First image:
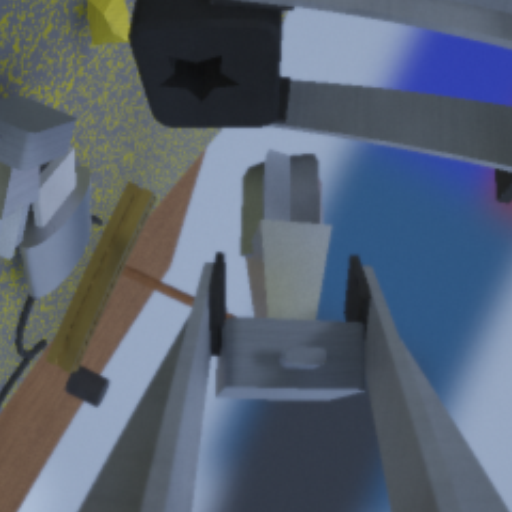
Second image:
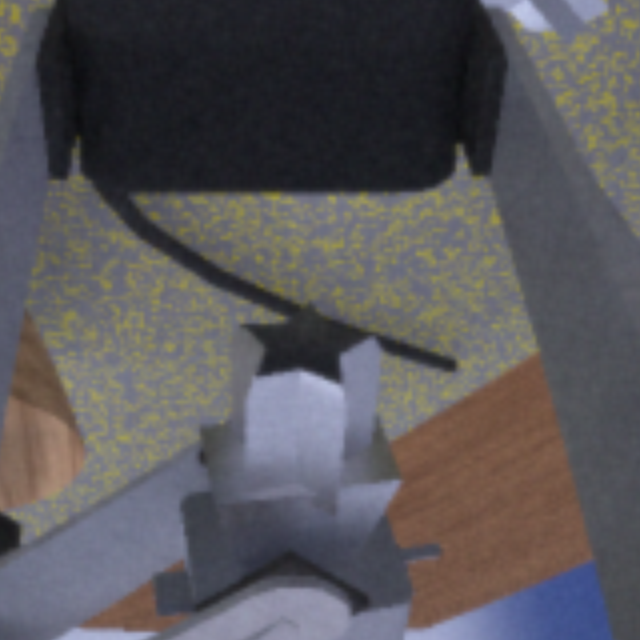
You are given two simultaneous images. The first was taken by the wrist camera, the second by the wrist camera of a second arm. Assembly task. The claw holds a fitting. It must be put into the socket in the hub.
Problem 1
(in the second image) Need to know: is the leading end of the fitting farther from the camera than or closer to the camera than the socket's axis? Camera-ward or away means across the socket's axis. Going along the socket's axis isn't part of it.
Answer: closer

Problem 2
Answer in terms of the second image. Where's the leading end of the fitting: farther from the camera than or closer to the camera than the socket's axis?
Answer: closer

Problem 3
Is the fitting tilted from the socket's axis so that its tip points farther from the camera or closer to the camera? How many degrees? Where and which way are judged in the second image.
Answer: 0.0°

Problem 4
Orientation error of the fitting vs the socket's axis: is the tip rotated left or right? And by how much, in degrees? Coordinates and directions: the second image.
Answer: 0.0°

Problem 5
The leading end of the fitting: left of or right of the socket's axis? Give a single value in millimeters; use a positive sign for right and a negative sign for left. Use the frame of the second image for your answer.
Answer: 9

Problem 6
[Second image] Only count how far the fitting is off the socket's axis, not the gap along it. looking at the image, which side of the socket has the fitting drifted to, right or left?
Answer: right

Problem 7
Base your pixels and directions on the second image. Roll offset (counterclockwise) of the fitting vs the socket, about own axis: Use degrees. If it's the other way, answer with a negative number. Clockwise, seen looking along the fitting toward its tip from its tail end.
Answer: -8.9

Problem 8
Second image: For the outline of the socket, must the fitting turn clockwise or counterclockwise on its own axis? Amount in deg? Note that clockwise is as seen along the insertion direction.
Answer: 8.9° counterclockwise

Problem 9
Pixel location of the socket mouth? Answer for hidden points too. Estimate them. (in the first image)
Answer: (198, 77)

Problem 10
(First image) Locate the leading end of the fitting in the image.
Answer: (285, 164)

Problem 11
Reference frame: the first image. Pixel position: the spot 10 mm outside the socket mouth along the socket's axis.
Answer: (195, 109)

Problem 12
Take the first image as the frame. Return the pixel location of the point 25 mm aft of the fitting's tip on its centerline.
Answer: (284, 260)

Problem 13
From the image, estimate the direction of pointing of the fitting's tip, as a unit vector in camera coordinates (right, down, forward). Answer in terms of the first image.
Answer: [0.01, -0.97, 0.24]

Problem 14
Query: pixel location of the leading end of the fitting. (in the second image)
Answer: (304, 344)

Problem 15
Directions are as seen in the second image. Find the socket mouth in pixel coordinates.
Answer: (243, 118)

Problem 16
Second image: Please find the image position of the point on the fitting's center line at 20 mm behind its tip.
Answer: (298, 450)

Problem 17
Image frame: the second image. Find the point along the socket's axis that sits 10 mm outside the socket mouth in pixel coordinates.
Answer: (243, 180)

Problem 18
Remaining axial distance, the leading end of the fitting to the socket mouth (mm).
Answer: 21 mm

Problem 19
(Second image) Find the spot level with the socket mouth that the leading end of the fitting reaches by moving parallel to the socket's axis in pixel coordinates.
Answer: (310, 207)

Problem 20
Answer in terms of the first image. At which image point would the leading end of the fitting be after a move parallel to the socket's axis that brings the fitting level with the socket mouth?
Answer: (285, 94)
